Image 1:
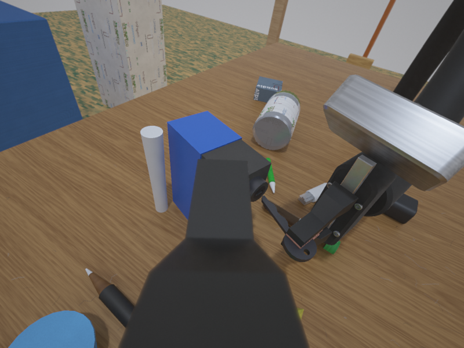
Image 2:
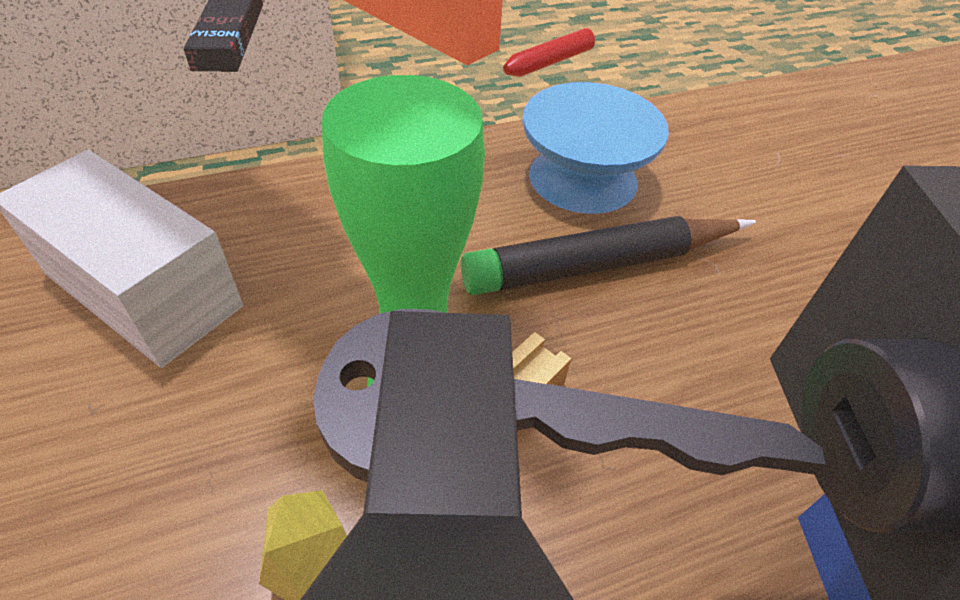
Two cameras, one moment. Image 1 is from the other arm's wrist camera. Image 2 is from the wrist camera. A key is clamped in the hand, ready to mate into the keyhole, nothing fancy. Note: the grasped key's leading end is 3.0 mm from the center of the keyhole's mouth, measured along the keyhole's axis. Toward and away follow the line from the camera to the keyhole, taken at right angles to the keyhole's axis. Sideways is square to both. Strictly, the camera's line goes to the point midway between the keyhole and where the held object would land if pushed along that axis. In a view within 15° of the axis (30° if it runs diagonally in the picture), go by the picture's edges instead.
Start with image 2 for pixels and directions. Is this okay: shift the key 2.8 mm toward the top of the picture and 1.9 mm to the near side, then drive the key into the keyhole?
Not yet. Tilt the key's back end 10° toward the bottom of the picture and 6° to the near side, pivoting on its tip. Then make that move, and guide it straight in.
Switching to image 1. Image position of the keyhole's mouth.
[259, 192]
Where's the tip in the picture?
[263, 196]
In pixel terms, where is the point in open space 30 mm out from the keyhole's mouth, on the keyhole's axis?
[289, 220]
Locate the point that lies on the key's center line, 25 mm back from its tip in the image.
[282, 222]
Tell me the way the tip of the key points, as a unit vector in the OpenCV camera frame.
[-0.46, -0.66, 0.59]
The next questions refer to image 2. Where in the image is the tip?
[818, 461]
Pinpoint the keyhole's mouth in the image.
[853, 432]
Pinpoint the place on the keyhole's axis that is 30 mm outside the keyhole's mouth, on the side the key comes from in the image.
[564, 435]
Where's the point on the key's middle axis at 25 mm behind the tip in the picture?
[579, 420]
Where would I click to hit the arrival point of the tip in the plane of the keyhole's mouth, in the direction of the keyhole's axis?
[846, 460]
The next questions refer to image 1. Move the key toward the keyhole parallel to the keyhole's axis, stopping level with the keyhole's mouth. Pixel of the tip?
[260, 194]
